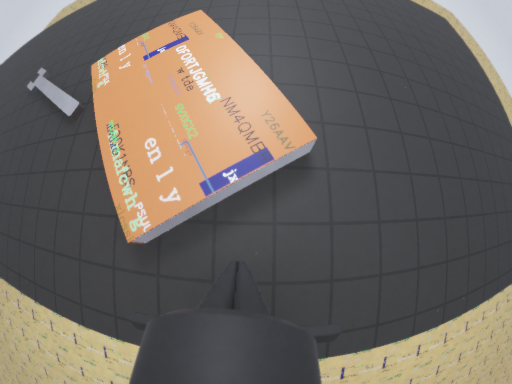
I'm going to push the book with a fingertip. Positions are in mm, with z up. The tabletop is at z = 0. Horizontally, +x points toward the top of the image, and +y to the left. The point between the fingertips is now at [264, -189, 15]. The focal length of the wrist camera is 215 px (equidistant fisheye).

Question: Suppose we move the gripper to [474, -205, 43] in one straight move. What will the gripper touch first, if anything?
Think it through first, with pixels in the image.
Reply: Path of the gripper's tip: [238, 263] to [262, 9]
Height above the table: 15 mm to 43 mm
After 49 mm, a finger hits the book at [239, 179].
Answer: The book

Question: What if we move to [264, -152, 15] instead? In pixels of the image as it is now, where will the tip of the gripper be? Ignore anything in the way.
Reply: [178, 261]

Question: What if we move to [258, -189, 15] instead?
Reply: [237, 273]
